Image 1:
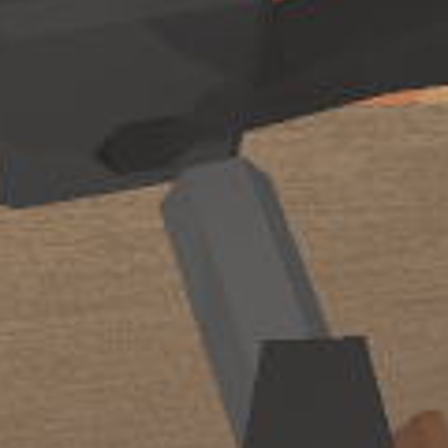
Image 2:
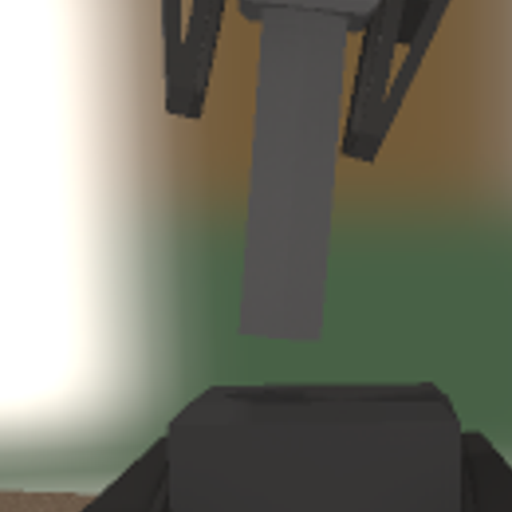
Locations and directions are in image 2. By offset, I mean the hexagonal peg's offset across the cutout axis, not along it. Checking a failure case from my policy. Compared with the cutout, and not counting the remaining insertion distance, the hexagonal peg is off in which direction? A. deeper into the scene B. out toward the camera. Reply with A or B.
B
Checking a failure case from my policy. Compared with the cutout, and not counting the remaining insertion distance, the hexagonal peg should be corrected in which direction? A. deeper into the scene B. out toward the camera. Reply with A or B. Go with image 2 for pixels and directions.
A
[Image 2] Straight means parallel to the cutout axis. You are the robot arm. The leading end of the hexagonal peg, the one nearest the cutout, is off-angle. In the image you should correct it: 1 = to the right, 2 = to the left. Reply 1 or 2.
1
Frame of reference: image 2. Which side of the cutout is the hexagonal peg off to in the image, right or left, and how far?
Right, 1.7 mm
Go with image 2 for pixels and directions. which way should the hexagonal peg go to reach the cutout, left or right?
left
